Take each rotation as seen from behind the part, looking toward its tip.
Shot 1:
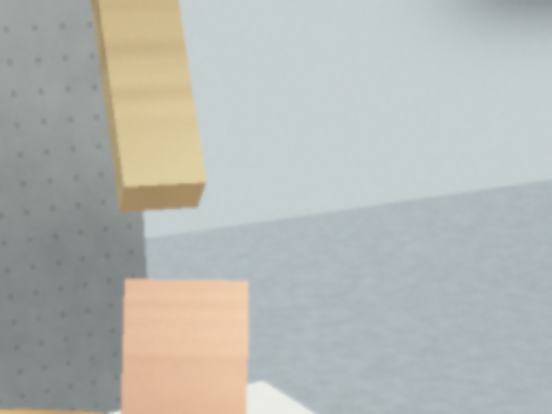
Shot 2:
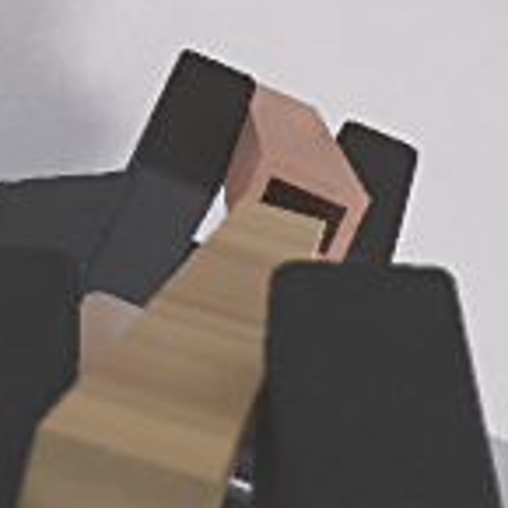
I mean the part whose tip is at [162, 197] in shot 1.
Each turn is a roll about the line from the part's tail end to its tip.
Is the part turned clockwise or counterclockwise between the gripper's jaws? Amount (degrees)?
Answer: Clockwise, 12.5°
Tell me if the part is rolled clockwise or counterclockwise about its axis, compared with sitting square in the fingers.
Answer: Clockwise
